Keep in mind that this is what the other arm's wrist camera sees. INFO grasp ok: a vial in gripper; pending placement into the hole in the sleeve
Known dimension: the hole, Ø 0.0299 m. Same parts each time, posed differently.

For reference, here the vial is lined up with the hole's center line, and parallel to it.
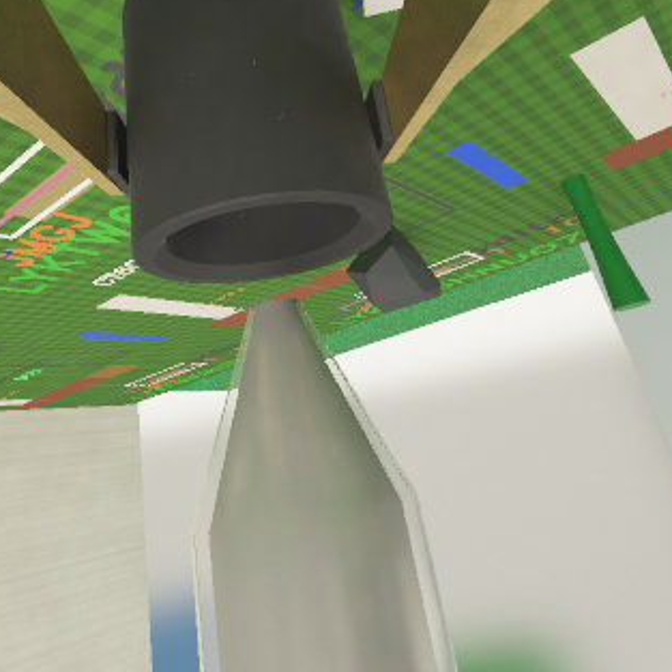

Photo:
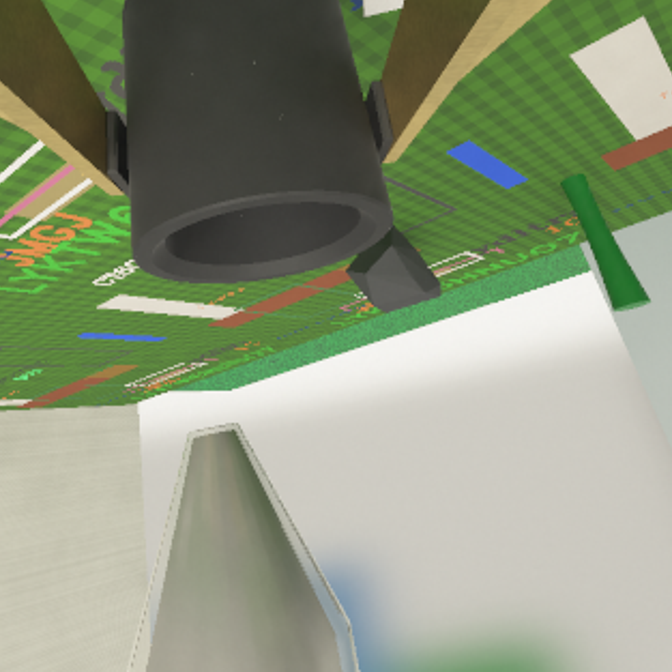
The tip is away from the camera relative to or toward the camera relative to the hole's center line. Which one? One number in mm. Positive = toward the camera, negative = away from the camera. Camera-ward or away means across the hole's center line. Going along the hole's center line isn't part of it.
-8.3

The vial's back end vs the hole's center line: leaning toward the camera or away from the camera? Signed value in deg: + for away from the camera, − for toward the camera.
+1

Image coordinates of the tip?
(213, 427)

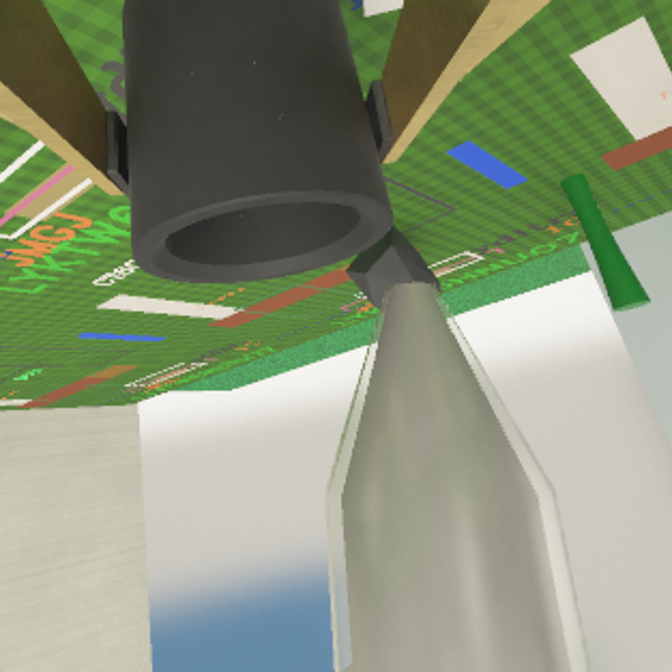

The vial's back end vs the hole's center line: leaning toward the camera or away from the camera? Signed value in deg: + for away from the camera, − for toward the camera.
+1

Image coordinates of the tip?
(409, 288)
